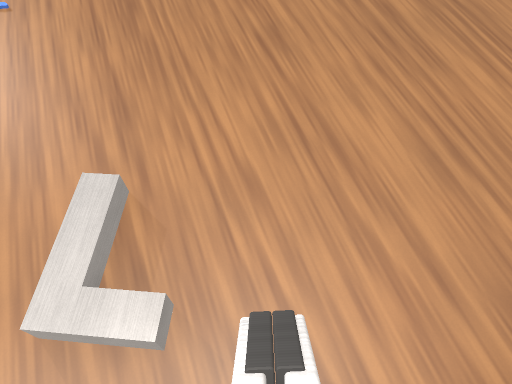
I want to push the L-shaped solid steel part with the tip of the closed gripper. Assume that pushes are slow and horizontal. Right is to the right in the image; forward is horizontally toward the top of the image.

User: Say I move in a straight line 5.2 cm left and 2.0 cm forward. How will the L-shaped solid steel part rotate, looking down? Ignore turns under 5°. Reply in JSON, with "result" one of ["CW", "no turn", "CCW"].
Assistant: {"result": "no turn"}

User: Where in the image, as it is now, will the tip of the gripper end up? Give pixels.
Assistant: (146, 287)

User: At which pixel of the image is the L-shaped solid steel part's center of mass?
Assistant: (94, 271)
